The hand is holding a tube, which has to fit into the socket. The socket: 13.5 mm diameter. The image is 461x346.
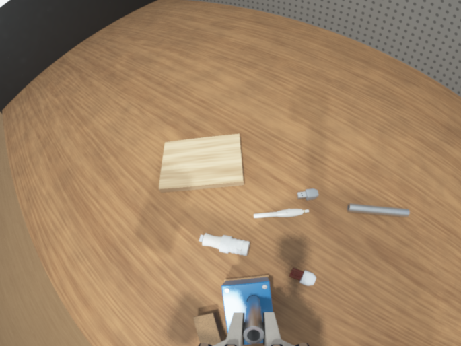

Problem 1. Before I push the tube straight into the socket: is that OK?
Yes. It's lined up and straight, so push it straight in.
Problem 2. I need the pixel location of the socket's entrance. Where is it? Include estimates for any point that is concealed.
(253, 300)
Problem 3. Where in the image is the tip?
(253, 301)
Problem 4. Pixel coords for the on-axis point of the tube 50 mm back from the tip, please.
(253, 313)
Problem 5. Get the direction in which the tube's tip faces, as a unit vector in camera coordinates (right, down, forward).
[0.00, 0.32, 0.95]
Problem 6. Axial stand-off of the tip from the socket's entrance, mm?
Can't tell exactly when looking along the axis: roughly 0 to 17 mm. A side view would settle it.
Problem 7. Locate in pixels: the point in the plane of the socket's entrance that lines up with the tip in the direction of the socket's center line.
(253, 300)
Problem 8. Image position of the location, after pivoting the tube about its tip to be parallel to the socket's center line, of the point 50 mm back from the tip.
(253, 313)
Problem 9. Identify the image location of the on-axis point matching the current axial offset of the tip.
(253, 301)
